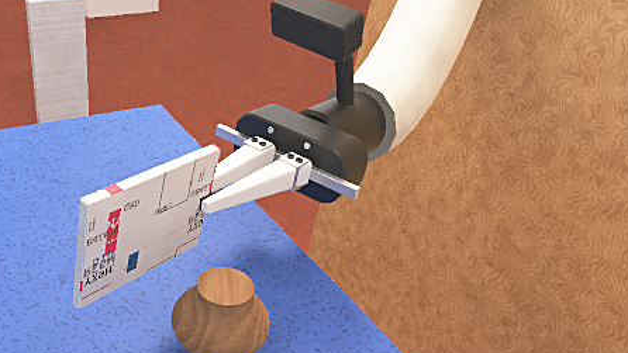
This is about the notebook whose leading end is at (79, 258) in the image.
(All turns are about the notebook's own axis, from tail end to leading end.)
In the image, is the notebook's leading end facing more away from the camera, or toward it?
Toward
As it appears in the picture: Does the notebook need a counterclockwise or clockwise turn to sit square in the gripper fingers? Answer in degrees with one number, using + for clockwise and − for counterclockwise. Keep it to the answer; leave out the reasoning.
-7
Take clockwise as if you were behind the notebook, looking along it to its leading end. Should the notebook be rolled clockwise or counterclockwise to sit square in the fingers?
Clockwise
